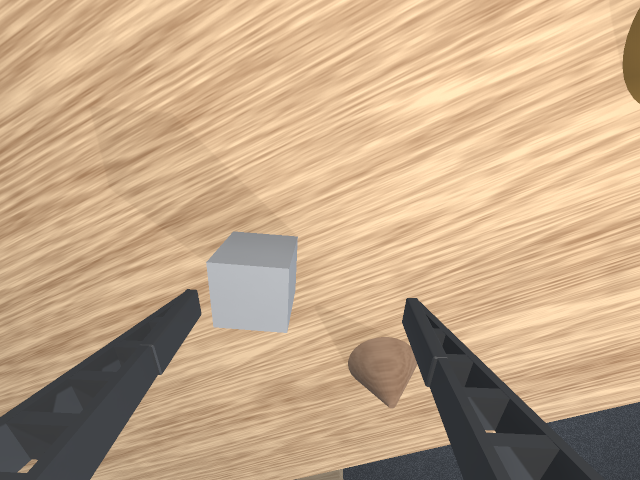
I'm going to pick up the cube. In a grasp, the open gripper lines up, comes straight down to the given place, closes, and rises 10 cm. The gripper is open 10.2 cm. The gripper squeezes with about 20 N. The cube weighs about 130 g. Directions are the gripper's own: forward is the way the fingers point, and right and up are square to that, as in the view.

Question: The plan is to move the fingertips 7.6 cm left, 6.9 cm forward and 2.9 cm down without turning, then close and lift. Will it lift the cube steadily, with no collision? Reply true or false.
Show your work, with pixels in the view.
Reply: Open fingertips: (148, 274) and (277, 279)
Their height above the table: 2.1 cm
Way in: a finger hits the cube at (271, 313).
Answer: false
